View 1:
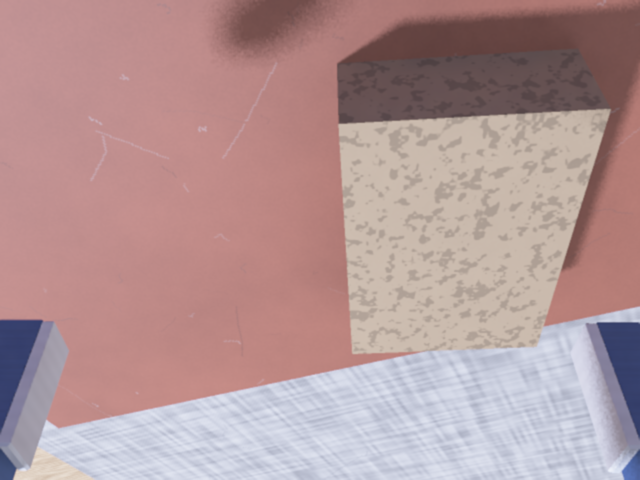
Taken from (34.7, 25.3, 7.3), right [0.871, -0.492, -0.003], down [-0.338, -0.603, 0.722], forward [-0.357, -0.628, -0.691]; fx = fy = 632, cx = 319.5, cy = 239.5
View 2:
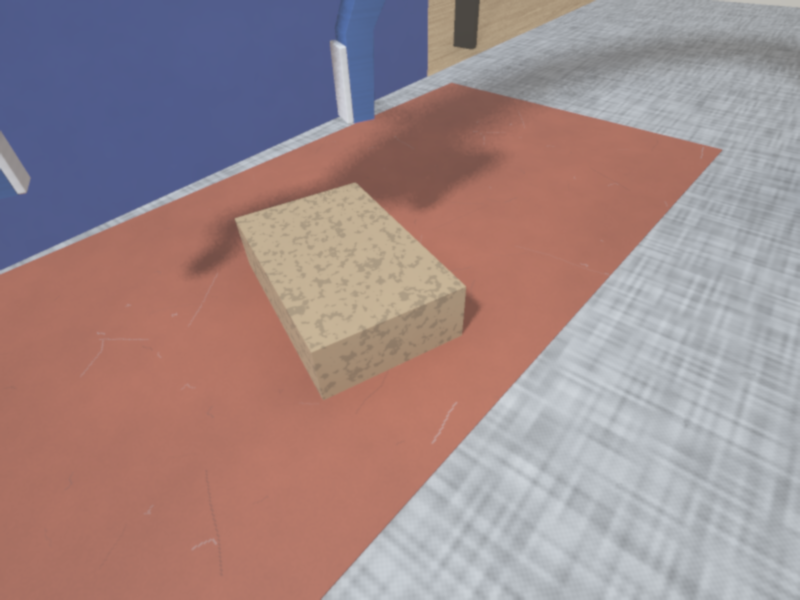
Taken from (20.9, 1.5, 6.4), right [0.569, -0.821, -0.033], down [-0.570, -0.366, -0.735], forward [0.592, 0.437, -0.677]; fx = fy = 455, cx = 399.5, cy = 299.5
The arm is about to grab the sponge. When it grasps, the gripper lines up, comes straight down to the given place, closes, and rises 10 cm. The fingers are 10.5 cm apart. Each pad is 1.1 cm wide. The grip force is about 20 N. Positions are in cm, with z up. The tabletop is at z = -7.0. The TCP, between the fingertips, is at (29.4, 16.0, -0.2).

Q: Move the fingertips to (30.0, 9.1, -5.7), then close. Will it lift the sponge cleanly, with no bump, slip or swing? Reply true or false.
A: true
